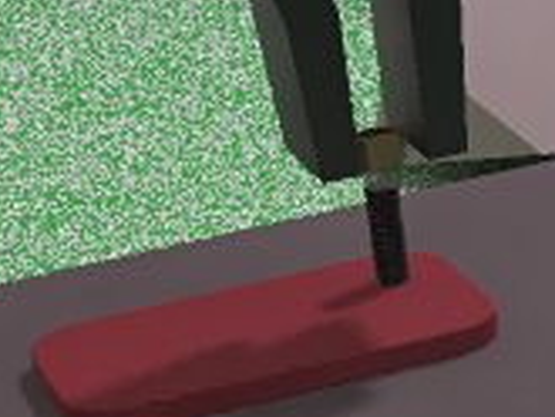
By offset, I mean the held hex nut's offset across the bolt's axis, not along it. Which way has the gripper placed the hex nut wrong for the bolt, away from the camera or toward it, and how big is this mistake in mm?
Toward the camera, 13.8 mm.
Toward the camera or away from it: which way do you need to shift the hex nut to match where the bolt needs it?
Away
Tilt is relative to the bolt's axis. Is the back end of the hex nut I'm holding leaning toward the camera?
No.
